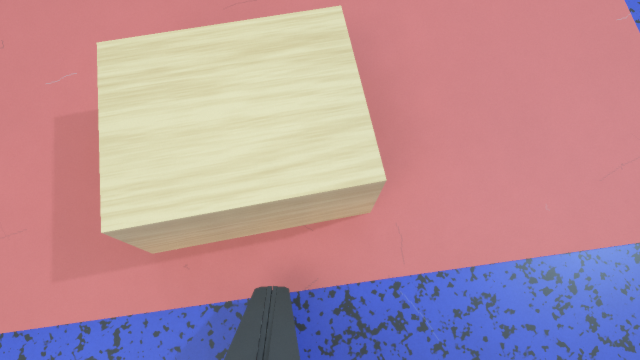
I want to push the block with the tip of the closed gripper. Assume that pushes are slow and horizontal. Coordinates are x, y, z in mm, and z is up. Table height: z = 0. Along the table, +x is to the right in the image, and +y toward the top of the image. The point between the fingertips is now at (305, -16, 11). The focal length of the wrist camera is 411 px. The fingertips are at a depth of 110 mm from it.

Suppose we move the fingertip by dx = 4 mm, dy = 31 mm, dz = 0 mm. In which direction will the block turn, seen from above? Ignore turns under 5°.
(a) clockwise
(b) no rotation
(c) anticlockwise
c

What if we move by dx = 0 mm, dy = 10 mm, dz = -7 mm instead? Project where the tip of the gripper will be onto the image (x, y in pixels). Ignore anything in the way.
(277, 258)
